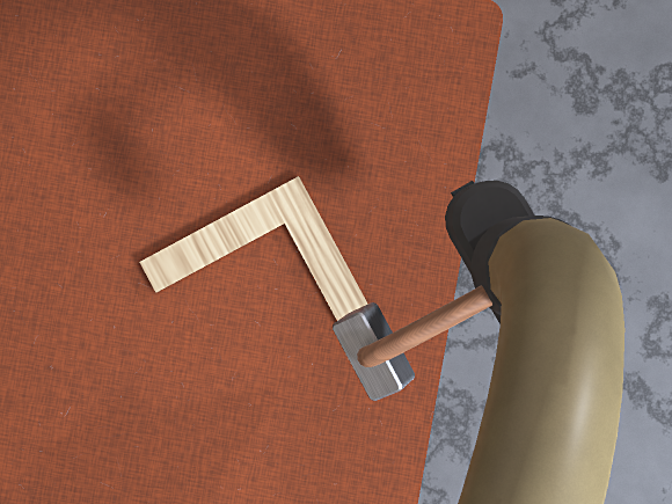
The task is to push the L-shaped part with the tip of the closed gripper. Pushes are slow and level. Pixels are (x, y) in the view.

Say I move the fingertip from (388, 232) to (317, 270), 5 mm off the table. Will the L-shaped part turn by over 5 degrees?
Yes.
